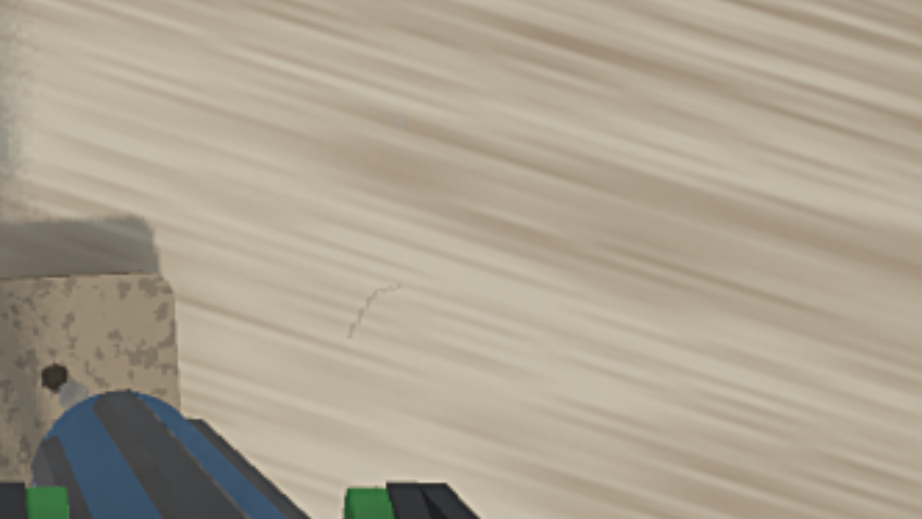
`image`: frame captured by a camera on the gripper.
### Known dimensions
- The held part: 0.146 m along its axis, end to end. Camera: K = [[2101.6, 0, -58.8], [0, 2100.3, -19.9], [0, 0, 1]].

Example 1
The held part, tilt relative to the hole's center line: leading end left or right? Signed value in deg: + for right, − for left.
0

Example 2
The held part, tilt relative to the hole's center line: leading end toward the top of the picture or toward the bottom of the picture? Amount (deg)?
Up, 1°

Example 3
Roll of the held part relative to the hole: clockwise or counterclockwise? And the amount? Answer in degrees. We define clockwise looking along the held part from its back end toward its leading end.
Clockwise, 3°
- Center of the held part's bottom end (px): x=72, y=394
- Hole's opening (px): x=55, y=377
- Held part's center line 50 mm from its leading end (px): x=104, y=448
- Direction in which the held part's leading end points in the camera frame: [0.01, 0.10, 0.99]

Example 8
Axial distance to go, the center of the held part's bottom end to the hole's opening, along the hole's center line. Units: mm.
Can't tell exactly from nearly end-on: roughly 21 to 49 mm. A look from the side would help.
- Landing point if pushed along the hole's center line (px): x=59, y=376
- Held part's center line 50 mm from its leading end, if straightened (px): x=108, y=442
